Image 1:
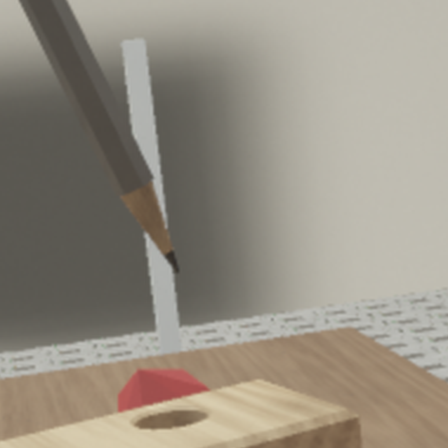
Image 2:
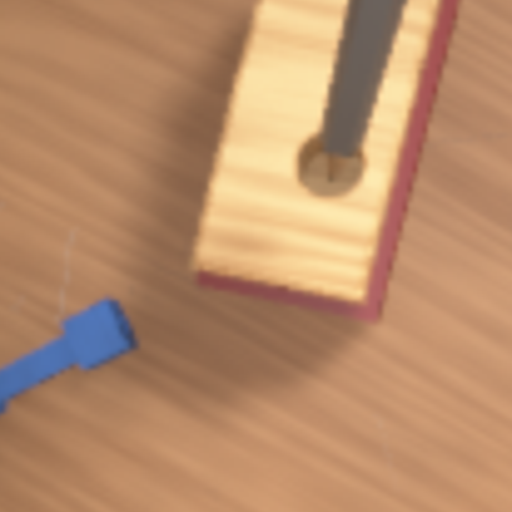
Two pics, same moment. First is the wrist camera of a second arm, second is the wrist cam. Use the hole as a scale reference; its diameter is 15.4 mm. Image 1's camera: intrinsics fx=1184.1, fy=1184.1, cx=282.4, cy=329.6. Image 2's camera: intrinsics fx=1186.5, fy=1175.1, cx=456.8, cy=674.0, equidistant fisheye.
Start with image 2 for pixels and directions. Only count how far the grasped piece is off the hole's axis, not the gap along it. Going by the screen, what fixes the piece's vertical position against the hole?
Bring it higher
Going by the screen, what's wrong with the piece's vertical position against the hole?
It's low
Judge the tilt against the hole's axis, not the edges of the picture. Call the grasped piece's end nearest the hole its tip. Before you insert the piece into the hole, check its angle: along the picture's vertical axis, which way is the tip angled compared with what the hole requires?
Down
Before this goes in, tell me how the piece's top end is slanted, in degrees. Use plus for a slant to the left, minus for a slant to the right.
-8.5°
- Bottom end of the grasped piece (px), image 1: (177, 272)
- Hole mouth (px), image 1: (171, 417)
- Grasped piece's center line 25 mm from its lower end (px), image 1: (122, 161)
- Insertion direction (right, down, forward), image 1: [0.10, 0.97, 0.20]
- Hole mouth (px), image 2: (329, 164)
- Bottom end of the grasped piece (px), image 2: (330, 181)
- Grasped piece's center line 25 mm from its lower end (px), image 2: (345, 124)
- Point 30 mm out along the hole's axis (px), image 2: (321, 143)
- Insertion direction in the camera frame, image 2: [-0.05, -0.29, 0.96]
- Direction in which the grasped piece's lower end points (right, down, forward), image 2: [-0.20, 0.02, 0.98]
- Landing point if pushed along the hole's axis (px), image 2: (337, 196)
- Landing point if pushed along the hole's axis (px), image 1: (193, 406)
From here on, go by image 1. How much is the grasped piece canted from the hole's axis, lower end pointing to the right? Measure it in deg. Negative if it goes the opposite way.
+19.2
